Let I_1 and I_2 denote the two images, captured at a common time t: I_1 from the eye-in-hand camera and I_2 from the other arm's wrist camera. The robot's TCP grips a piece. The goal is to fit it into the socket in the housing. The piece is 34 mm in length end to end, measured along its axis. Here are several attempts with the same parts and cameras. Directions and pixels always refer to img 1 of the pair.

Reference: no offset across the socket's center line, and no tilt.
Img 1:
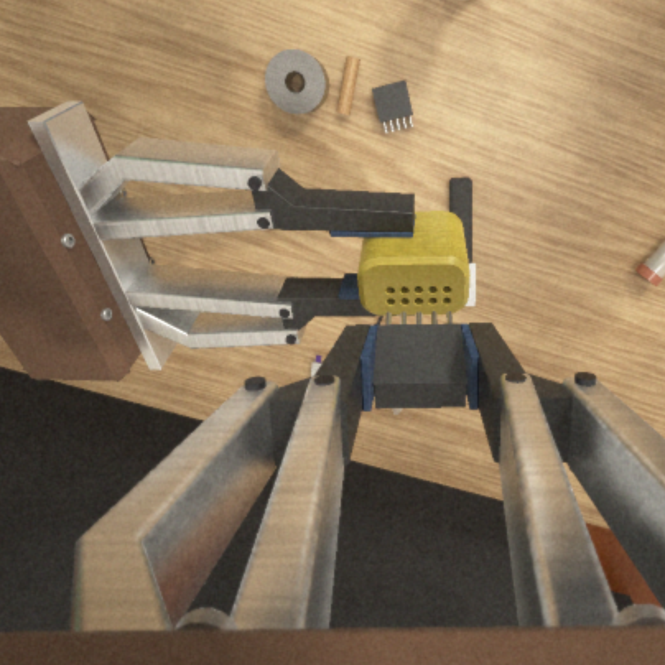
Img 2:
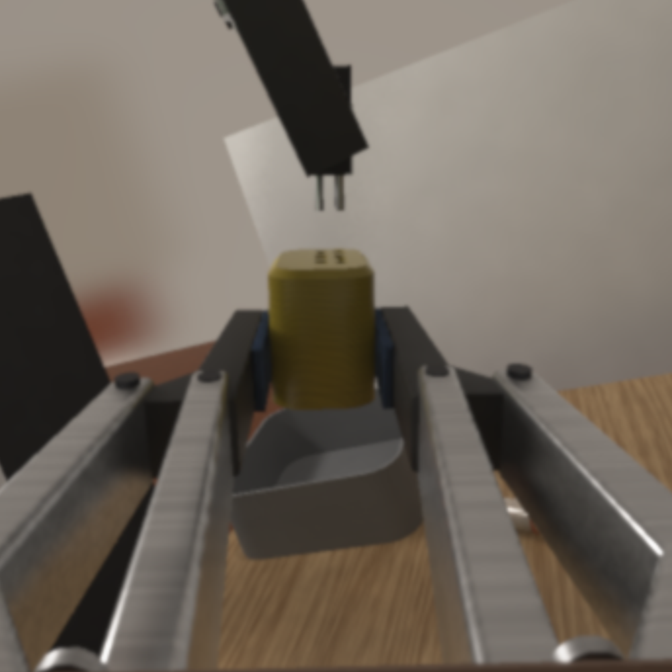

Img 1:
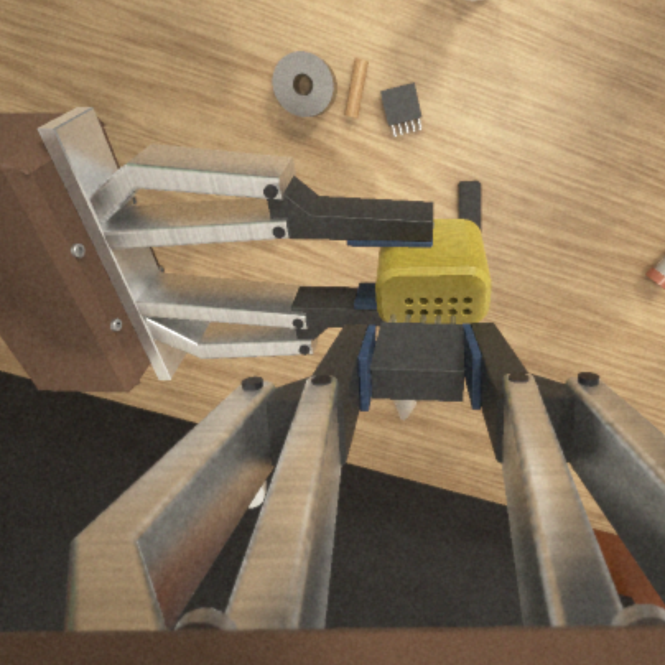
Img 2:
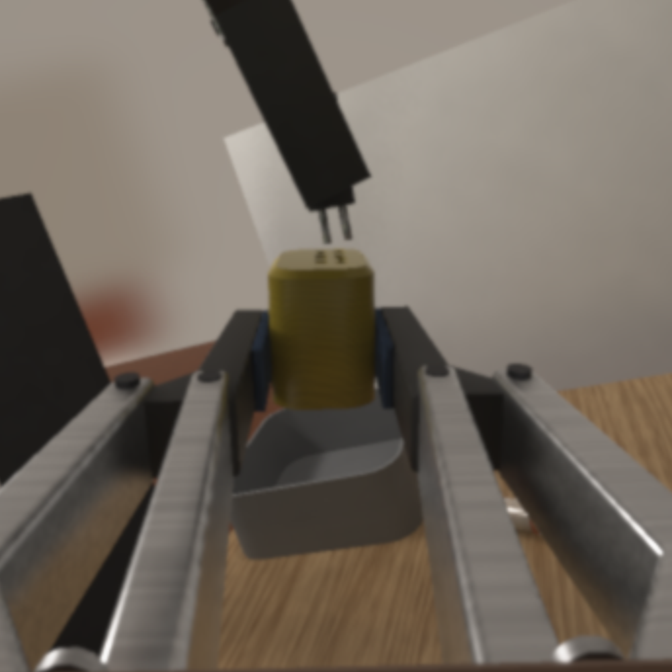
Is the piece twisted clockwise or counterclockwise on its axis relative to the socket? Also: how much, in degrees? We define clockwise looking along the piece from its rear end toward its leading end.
0.0 degrees
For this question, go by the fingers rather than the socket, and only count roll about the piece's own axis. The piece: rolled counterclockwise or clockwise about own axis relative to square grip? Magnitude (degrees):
clockwise, 0.3 degrees
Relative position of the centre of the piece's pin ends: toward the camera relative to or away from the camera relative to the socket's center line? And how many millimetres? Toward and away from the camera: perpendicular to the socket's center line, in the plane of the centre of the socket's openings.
away, 1.5 mm
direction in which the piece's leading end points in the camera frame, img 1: [0.07, -0.48, 0.88]

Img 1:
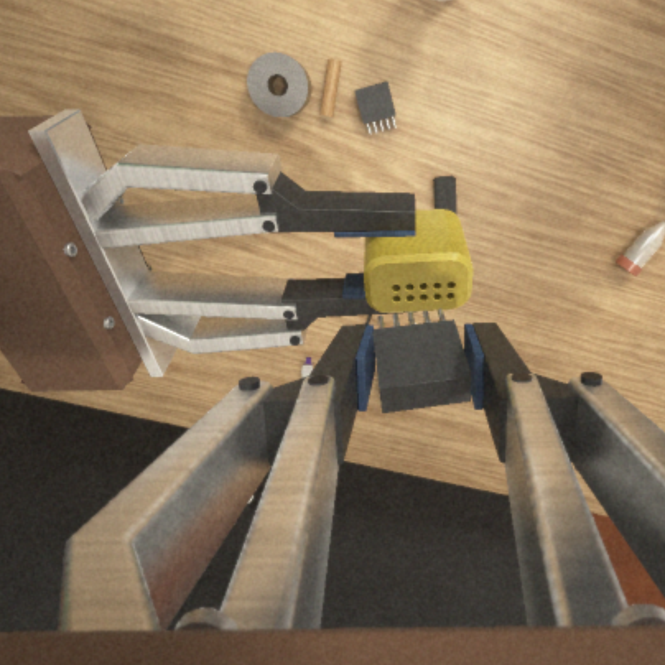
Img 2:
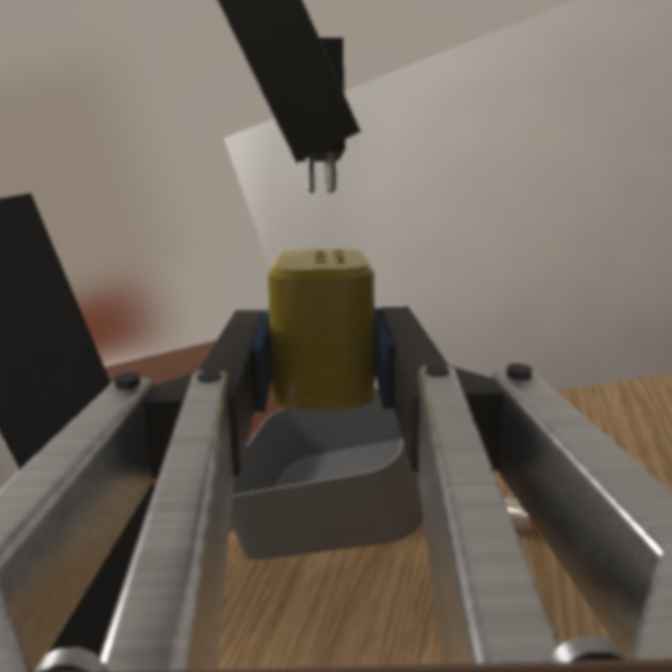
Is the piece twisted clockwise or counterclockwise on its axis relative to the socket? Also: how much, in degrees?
counterclockwise, 1.0 degrees
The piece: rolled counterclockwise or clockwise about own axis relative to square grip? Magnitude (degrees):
counterclockwise, 0.9 degrees
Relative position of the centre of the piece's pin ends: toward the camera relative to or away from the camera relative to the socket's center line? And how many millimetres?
toward, 2.6 mm
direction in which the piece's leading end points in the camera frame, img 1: [-0.14, -0.61, 0.78]

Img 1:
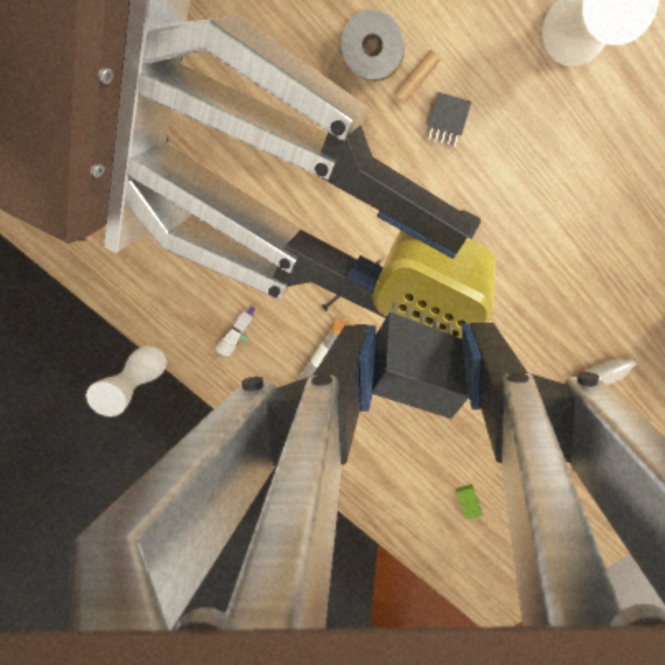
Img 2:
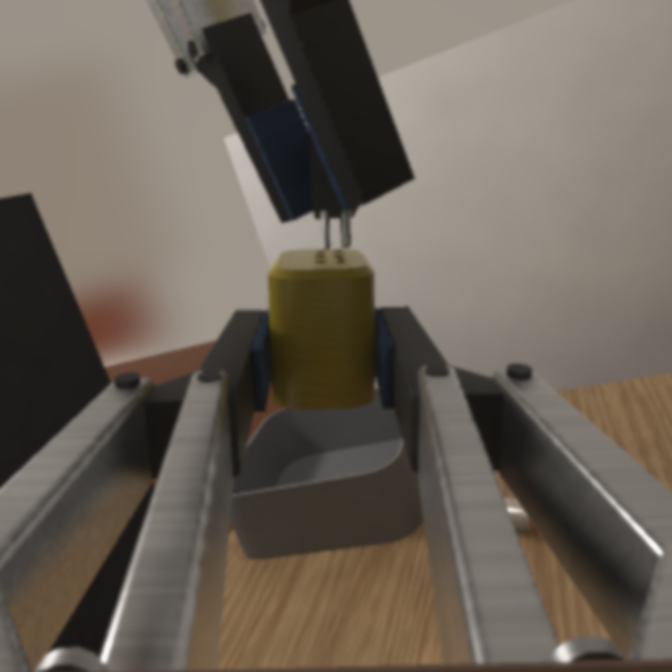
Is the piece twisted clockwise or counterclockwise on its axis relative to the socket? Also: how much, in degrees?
clockwise, 0.4 degrees
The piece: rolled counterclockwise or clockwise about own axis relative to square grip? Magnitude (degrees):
clockwise, 27.2 degrees
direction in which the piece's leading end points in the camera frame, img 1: [0.00, -0.62, 0.79]
